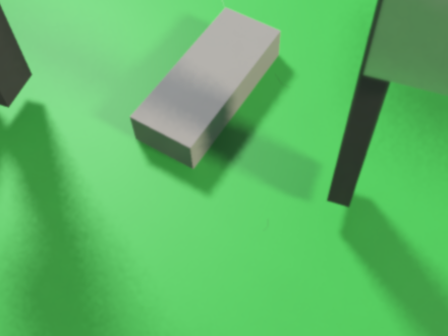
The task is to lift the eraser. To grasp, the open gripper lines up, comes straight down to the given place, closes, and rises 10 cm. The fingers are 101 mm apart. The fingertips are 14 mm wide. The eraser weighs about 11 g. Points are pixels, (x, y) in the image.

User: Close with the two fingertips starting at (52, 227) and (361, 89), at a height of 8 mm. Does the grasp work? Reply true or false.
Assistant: false
